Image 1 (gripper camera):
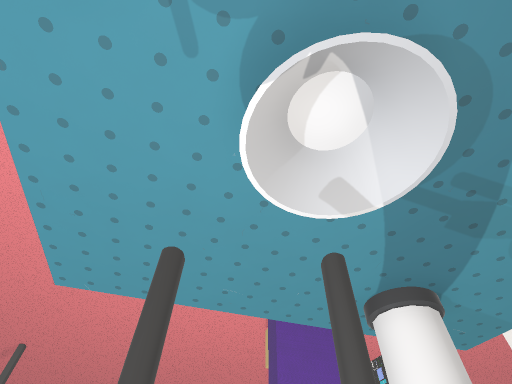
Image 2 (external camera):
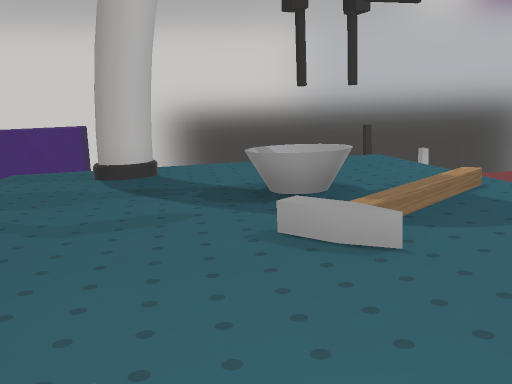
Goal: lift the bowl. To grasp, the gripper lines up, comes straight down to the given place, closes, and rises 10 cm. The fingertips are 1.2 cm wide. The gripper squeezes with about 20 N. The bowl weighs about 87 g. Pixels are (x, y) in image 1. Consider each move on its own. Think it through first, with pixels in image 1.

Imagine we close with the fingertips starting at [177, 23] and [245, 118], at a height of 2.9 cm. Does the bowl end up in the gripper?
Way in: a finger hits the bowl at [246, 144].
Answer: No

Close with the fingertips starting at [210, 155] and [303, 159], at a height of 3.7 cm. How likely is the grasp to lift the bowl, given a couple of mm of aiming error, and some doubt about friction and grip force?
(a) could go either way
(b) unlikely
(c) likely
Way in: clear.
The fingers overlap it by 0.8 cm from their tips.
They only catch its edge, so the first finger pushes it aside.
Answer: b
